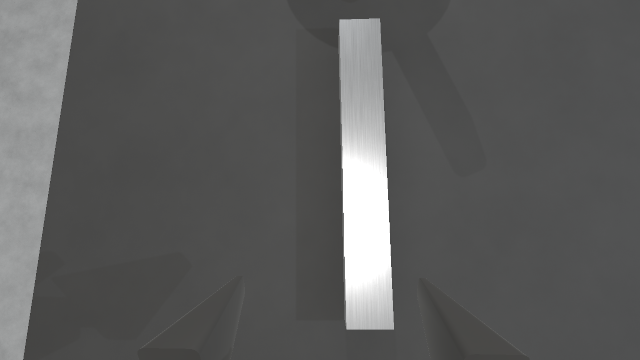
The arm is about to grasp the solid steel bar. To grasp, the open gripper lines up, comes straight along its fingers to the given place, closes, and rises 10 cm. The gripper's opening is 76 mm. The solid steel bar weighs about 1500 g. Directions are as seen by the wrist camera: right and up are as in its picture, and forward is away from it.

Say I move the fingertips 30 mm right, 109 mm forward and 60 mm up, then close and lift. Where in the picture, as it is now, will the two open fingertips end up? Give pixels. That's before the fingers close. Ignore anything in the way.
(315, 161) and (416, 161)

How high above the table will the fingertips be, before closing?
10 mm

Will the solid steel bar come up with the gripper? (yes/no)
yes
